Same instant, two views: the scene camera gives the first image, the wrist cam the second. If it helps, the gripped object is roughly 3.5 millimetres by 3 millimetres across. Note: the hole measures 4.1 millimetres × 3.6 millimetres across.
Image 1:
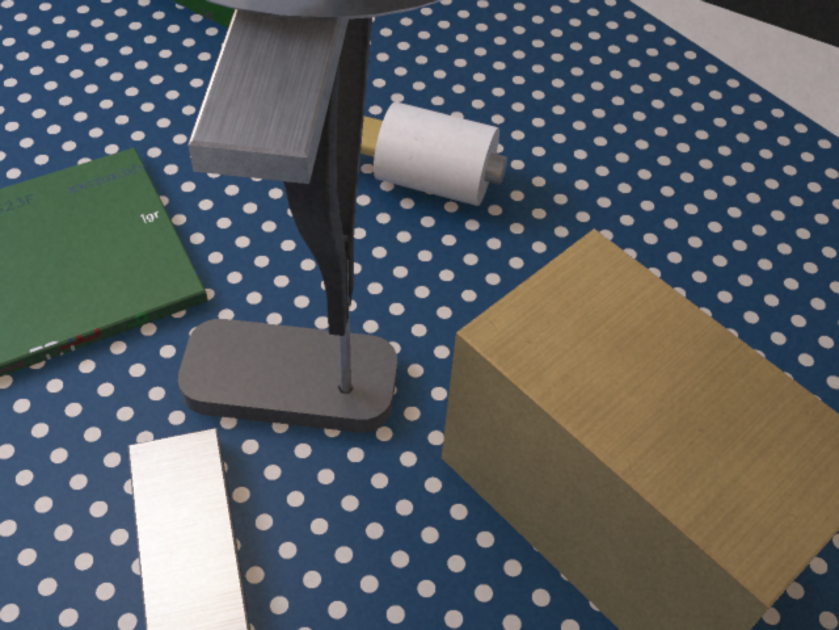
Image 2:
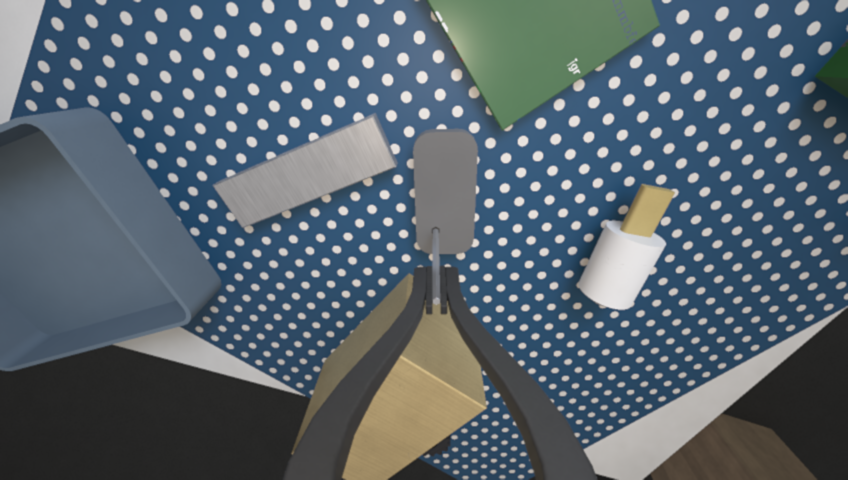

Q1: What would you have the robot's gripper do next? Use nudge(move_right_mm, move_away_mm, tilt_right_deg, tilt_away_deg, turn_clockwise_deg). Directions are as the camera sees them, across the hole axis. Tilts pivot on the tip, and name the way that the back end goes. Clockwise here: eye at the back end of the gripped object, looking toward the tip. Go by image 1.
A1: nudge(0.0, 0.0, 0, 0, 0)
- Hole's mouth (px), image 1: (345, 387)
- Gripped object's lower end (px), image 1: (345, 387)
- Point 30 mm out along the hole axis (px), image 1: (343, 329)
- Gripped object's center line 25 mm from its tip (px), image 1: (344, 339)
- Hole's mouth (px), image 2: (435, 230)
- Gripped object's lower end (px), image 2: (435, 231)
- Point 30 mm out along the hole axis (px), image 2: (435, 260)
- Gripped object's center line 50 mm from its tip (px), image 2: (436, 286)
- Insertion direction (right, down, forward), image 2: [0.02, -0.46, 0.89]
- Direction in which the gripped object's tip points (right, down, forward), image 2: [0.02, -0.46, 0.89]
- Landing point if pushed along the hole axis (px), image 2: (435, 230)
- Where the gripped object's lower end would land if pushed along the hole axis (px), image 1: (345, 387)
